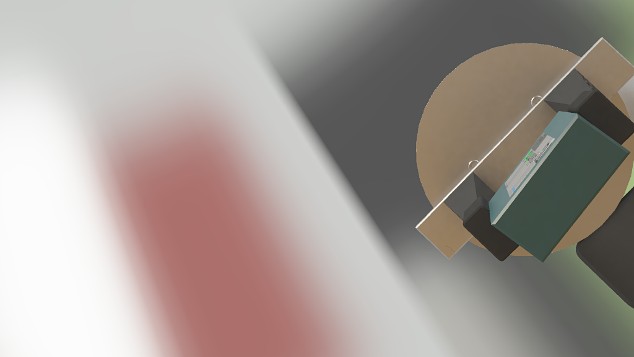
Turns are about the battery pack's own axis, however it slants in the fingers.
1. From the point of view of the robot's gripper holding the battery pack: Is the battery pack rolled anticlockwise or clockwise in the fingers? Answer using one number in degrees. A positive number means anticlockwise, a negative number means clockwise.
-7
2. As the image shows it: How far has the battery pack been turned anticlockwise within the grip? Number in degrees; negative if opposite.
+7
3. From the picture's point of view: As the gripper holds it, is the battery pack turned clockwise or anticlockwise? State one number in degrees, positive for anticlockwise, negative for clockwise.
+7
